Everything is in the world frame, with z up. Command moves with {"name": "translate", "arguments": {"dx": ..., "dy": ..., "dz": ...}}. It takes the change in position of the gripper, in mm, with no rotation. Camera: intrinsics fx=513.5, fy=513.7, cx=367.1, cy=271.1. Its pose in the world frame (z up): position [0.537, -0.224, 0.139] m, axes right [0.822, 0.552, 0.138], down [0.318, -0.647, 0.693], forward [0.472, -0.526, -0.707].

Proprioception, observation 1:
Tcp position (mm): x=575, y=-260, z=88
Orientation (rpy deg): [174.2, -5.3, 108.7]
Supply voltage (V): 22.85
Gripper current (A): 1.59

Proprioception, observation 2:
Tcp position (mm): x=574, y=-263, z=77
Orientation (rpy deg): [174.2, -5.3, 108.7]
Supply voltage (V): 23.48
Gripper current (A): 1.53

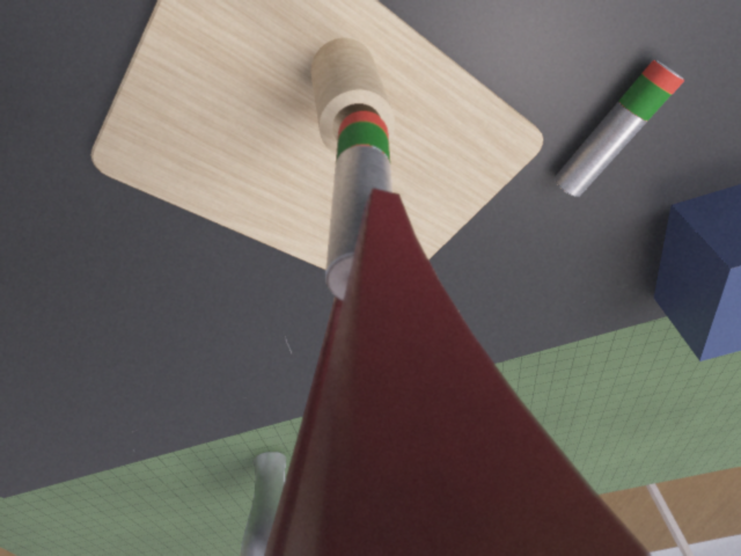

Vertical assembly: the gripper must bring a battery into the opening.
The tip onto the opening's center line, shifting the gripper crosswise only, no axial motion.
{"name": "translate", "arguments": {"dx": 2, "dy": -3, "dz": 0}}
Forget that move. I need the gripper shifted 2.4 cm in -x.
{"name": "translate", "arguments": {"dx": -24, "dy": 0, "dz": 0}}
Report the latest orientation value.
[174.2, -5.3, 108.7]
